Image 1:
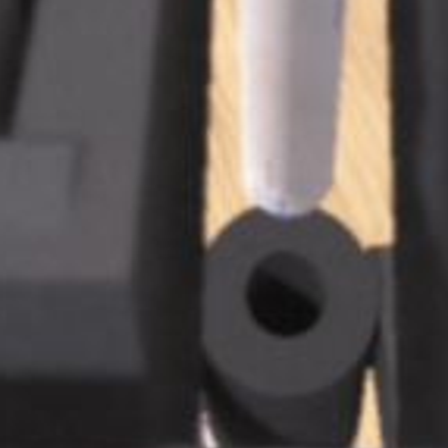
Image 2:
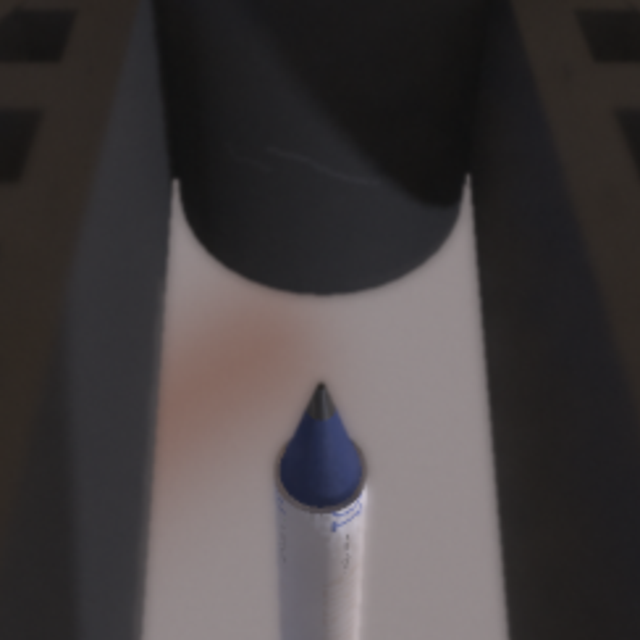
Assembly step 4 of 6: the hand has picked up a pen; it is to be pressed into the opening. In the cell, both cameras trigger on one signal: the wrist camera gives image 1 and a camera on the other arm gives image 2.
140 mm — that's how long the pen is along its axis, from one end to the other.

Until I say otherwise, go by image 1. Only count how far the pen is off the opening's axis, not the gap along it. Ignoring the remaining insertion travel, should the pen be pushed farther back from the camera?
Yes.

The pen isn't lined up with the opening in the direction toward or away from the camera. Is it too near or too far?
Too near

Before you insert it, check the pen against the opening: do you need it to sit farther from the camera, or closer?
Farther
